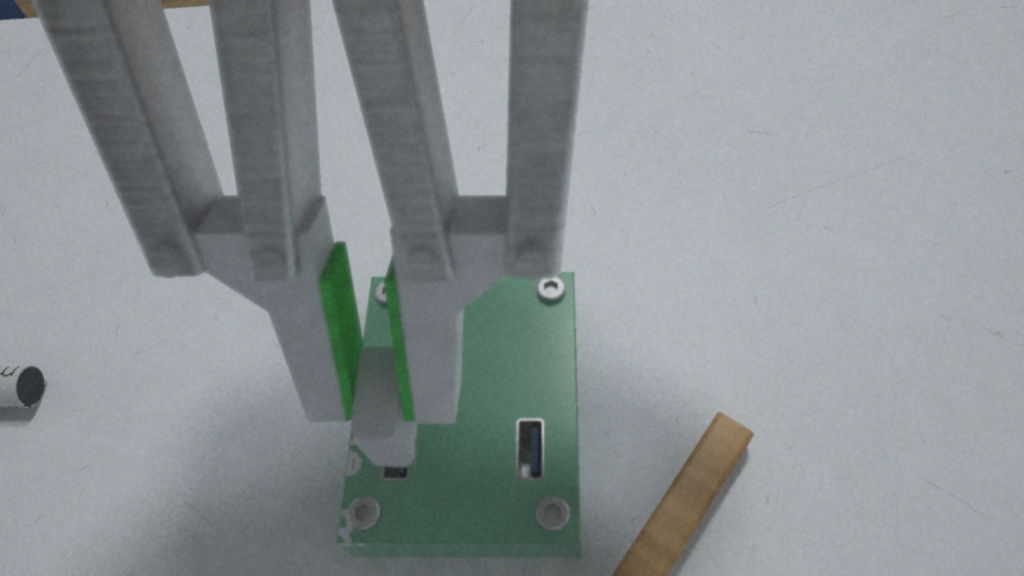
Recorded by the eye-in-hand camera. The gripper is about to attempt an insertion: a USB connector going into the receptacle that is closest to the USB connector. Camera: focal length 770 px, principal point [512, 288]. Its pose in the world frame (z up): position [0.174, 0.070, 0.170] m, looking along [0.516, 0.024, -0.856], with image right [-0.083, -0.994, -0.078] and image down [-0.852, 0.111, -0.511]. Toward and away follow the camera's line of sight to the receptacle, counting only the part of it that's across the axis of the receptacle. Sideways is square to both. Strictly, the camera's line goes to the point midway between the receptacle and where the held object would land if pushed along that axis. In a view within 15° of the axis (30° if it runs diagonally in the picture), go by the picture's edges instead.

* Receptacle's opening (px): [397, 449]
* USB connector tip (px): [406, 437]
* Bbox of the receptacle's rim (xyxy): [383, 421, 411, 478]
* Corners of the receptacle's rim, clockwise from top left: [389, 421], [411, 421], [406, 478], [383, 478]
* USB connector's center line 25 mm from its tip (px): [382, 399]
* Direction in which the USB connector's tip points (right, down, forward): [0.04, 0.43, 0.90]
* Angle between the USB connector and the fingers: 29 deg
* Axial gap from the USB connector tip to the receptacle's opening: 11.2 mm
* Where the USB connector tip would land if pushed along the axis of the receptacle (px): [417, 455]
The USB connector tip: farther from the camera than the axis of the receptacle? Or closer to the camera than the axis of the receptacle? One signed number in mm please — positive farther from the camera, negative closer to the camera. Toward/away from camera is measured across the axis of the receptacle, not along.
-3.6
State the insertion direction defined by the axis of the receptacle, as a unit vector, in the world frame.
[0.00, 0.00, -1.00]
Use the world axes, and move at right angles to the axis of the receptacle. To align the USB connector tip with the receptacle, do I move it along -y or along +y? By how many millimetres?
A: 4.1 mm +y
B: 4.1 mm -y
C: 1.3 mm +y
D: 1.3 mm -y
A
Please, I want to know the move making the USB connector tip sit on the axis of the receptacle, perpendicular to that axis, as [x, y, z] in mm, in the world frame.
[1.9, 4.1, 0.0]
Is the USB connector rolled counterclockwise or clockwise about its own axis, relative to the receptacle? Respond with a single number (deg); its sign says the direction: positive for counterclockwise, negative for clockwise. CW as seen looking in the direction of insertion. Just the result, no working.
-1
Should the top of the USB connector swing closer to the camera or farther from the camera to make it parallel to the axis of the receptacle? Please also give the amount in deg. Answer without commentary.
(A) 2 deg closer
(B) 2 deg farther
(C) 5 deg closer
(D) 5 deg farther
D
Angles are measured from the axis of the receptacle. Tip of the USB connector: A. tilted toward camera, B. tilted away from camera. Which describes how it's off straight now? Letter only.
B
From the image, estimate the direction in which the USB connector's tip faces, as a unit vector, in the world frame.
[0.09, 0.03, -1.00]
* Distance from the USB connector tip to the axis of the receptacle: 4.5 mm
